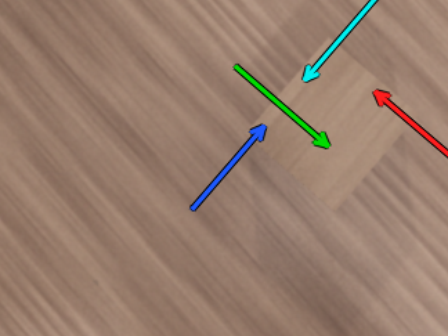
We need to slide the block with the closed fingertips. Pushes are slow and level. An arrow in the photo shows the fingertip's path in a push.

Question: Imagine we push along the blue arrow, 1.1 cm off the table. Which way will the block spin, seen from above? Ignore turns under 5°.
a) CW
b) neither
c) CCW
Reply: a
